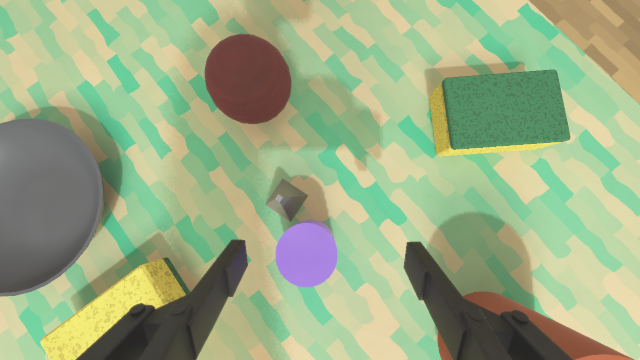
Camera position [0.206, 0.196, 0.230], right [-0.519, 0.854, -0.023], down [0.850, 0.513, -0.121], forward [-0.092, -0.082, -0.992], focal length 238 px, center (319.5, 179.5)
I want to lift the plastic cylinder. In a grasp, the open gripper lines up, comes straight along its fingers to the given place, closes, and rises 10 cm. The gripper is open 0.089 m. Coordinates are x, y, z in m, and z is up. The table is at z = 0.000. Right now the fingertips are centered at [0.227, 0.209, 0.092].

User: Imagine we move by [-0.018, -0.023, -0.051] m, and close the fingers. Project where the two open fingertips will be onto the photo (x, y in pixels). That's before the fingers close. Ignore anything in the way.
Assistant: [255, 205] and [368, 206]

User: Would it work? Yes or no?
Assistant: No
